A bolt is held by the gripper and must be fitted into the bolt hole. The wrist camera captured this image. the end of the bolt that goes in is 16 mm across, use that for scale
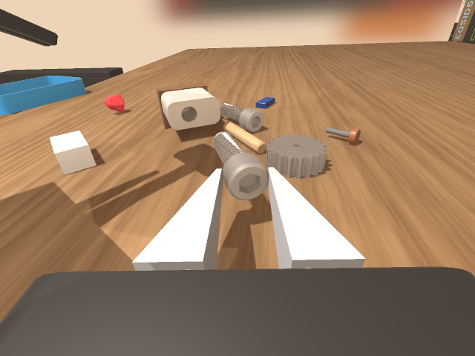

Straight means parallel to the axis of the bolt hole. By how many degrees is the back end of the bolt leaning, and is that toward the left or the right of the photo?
5°, toward the left.
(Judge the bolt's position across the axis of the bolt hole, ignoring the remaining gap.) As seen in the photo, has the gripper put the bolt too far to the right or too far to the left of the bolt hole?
It has put it too far to the right.
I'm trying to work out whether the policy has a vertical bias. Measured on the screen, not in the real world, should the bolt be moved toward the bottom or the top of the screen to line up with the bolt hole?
Bottom
